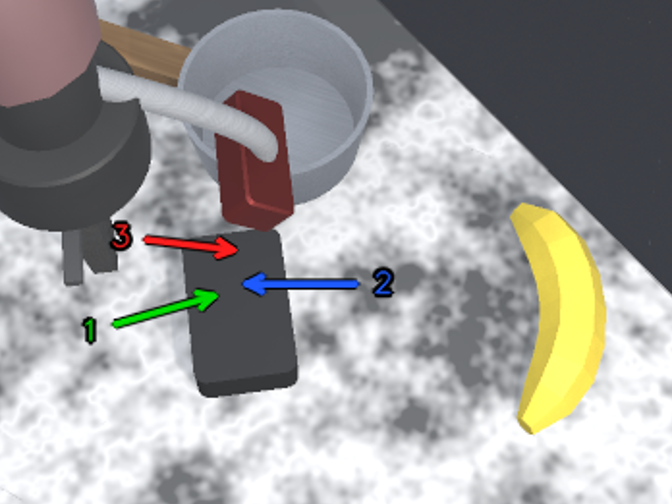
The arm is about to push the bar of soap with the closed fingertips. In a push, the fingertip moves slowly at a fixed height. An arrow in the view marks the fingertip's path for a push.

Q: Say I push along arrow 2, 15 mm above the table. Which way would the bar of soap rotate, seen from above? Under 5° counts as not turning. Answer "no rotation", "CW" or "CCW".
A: CCW
